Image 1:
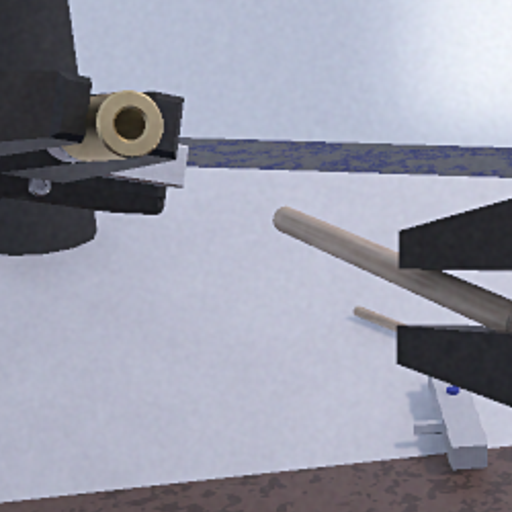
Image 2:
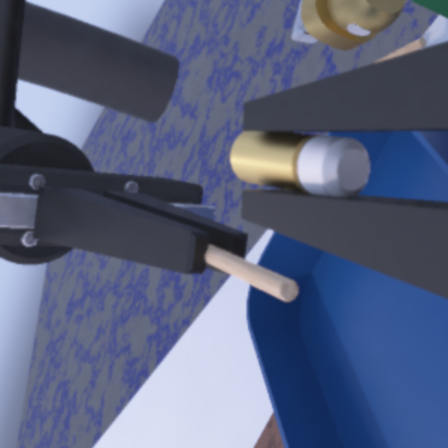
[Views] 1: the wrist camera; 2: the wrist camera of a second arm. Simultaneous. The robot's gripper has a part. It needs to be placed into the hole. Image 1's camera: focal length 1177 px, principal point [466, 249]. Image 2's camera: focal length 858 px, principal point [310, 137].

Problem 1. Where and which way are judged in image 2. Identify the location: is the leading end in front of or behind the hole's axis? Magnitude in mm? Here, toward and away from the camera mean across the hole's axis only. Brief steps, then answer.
Image 2: leading end at [289, 290], hole at [252, 155]
Image 1: leading end at [284, 218], hole at [131, 124]
Let g be the gap along the axis, d the offset away from image 2's camera, and s the offset downward in image 2
s ≈ 25.3 mm
In image 2 it looks -11.8 mm out along the axis: 0.56 g - 0.82 d + 0.11 s = -11.8
In image 1 it looks 19.5 mm across the axis (down is positive): 1.0 d + 0.06 s = 19.5
Solving: g = 0.3 mm, d = 18.0 mm
Final answer: 18.0 mm behind
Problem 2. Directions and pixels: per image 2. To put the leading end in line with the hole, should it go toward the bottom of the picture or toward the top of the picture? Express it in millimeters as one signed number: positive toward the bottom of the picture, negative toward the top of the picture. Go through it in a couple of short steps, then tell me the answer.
Leading end at [289, 290], hole at [252, 155]
Gap along the axis ≈ 0.5 mm
Pushed straight in, it lands at [290, 291]
Its miss has a component of 122.5 px toward the bottom of the picture
Scale that way ≈ 4.84 px/mm
Offset = 122.5 / 4.84 = 25.3 mm
Final answer: -25.3
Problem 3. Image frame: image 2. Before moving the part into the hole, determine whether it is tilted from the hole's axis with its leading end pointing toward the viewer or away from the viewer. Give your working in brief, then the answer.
Leading end at [289, 290]
30 mm back along its center line: [235, 266]
If it were straight, that would be at [216, 265]
The difference has a component of 18.3 px away from the viewer
At about 3.44 px/mm, that's 18.3 / 3.44 = 5.3 mm
Its back end leans asin(5.3 / 30) = 10° that way, so its leading end points toward the viewer
Final answer: toward
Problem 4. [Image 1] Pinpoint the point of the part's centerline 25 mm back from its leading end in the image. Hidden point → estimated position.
[355, 250]
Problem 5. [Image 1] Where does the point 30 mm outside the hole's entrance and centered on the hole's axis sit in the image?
[208, 114]
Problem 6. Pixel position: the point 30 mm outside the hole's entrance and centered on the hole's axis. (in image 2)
[180, 145]
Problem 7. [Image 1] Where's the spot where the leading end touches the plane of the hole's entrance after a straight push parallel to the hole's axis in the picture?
[282, 218]
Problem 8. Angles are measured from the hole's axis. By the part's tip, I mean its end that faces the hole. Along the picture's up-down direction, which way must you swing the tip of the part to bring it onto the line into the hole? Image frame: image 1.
Downward
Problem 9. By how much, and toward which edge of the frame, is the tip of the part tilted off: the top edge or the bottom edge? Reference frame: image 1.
10° toward the top edge
